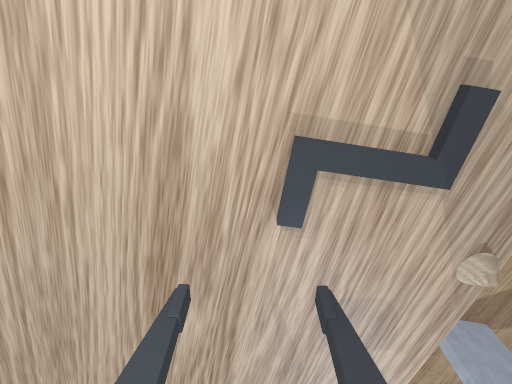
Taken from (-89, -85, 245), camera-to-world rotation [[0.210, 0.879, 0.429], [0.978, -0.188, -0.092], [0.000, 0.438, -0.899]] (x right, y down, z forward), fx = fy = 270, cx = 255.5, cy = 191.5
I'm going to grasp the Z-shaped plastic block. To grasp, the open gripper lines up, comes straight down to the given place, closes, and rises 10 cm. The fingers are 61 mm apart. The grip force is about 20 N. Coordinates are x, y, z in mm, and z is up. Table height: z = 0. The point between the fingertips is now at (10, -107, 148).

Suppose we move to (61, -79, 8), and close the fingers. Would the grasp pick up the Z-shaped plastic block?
Yes

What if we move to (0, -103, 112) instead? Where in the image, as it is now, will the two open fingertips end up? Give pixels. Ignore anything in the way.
(205, 231) and (308, 232)

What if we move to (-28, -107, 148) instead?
(162, 227) and (305, 229)

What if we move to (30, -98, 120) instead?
(226, 278) and (326, 280)

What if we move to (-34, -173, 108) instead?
(72, 201) and (178, 202)
